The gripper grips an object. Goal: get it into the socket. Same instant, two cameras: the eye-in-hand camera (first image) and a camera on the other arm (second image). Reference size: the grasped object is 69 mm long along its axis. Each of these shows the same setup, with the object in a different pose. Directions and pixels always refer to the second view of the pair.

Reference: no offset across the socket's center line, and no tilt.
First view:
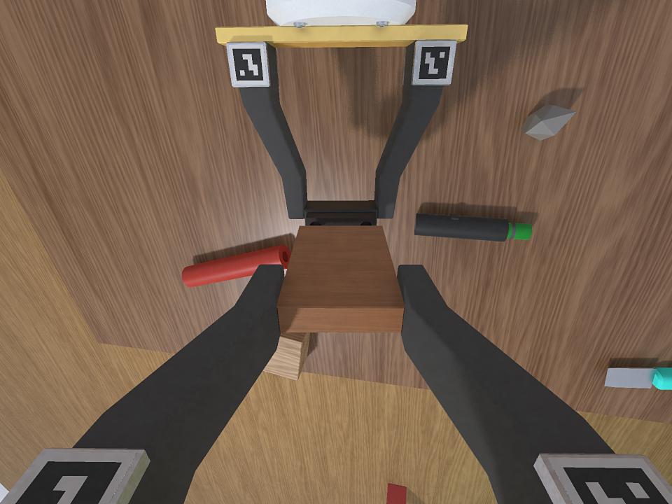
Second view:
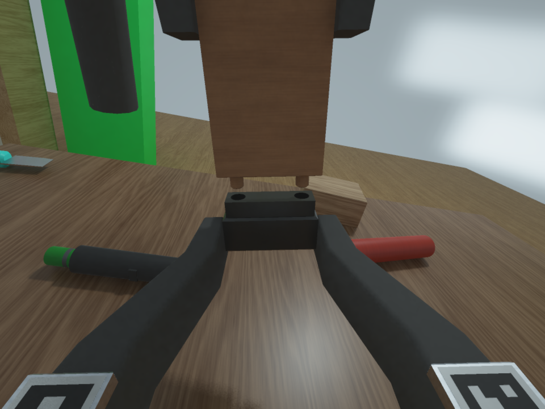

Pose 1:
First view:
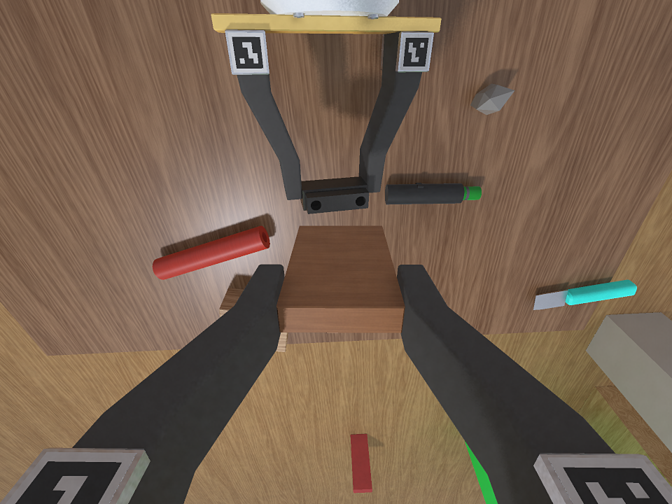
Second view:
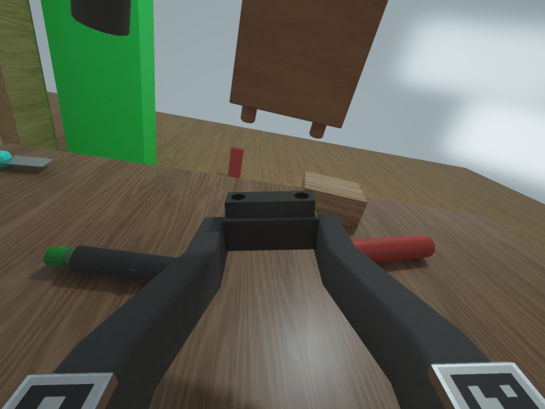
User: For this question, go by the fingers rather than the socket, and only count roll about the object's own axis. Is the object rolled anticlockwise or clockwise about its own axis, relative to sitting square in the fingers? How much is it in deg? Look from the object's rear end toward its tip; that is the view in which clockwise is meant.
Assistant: 0°

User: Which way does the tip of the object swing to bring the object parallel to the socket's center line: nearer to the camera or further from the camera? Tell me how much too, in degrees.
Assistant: Nearer, 5°

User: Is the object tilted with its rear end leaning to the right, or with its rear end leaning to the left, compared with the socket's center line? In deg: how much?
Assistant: Right, 14°

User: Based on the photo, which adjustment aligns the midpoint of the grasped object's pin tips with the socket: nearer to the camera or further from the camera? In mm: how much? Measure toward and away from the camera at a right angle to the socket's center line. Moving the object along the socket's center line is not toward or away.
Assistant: Nearer, 3 mm

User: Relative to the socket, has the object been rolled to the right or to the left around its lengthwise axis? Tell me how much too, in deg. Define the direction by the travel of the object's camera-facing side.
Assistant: 0°

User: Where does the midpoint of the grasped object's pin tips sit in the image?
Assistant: (282, 129)

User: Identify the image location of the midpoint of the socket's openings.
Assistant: (269, 196)

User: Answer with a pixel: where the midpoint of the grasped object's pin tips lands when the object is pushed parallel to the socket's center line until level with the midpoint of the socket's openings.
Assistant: (281, 193)

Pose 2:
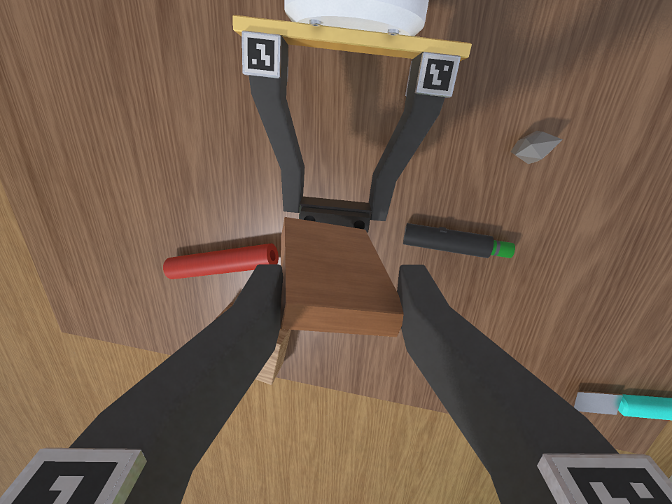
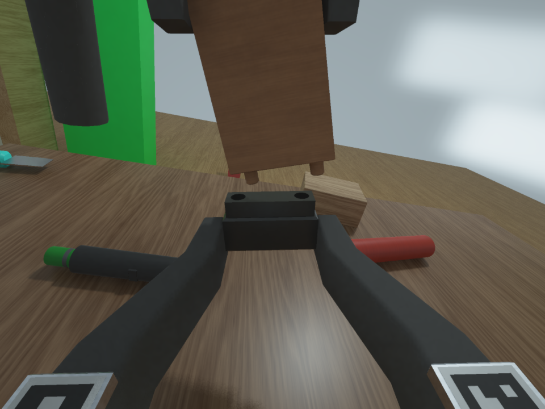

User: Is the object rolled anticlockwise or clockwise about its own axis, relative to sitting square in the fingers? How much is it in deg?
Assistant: Clockwise, 14°

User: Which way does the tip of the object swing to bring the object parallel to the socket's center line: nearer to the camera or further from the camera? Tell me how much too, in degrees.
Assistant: Further, 4°

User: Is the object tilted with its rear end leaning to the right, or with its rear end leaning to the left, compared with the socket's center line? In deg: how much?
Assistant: Left, 10°

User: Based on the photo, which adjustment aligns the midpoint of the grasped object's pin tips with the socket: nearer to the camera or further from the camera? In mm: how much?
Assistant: 0 mm

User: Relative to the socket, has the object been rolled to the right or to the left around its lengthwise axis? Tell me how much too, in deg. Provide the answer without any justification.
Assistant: Left, 8°

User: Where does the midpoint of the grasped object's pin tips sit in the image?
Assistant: (284, 178)

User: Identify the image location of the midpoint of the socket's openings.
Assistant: (269, 196)

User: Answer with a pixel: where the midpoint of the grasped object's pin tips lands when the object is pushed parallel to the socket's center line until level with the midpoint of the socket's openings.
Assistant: (284, 196)

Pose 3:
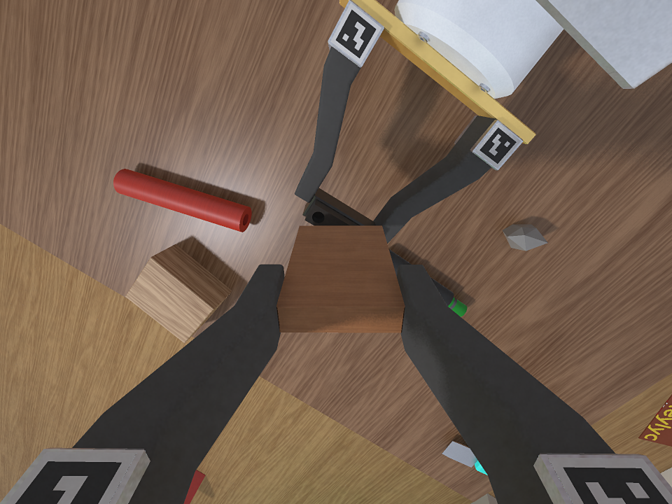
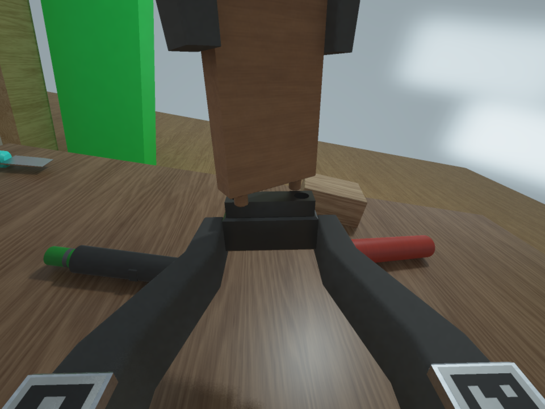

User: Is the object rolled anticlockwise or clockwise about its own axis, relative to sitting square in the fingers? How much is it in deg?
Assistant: 0°

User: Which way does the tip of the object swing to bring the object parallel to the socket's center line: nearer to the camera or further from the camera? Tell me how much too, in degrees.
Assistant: 0°

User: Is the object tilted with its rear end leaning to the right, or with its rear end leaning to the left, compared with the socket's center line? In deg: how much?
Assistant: 0°

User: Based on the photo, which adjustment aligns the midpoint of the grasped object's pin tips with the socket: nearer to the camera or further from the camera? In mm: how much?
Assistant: 0 mm

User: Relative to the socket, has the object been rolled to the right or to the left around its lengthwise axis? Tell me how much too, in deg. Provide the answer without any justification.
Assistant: Right, 33°

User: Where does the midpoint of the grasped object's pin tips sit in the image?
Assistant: (269, 196)

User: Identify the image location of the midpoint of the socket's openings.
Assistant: (269, 196)

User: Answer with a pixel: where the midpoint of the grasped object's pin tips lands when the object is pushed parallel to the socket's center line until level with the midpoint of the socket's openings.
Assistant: (269, 196)

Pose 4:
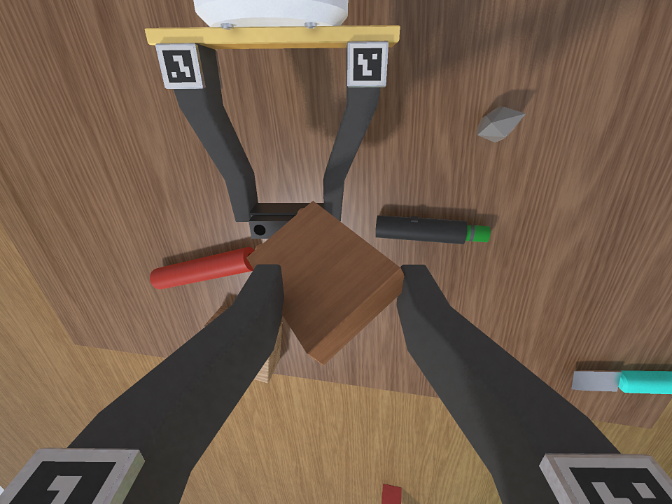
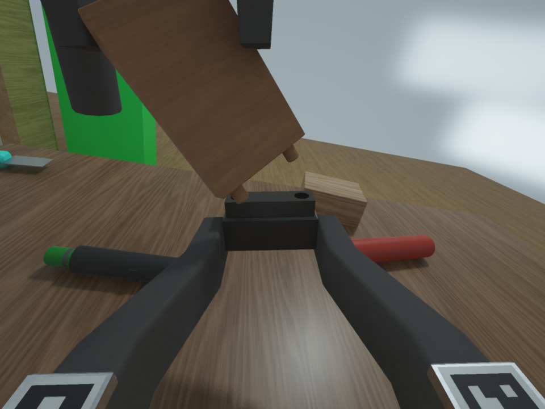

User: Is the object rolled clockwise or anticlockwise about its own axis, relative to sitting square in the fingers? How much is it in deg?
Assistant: Anticlockwise, 29°

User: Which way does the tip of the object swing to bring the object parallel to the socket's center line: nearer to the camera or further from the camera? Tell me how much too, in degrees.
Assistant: Further, 5°

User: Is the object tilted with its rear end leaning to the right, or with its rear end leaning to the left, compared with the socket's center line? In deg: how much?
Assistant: Left, 32°

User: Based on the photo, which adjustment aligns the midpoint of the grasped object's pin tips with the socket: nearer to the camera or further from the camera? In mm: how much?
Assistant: Further, 4 mm

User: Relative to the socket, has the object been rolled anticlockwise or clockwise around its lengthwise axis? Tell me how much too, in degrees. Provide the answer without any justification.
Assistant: Anticlockwise, 31°

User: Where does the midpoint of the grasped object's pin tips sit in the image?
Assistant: (269, 178)

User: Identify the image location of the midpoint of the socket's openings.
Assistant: (269, 196)

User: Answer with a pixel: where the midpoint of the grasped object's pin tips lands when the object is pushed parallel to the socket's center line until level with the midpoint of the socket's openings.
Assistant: (270, 200)
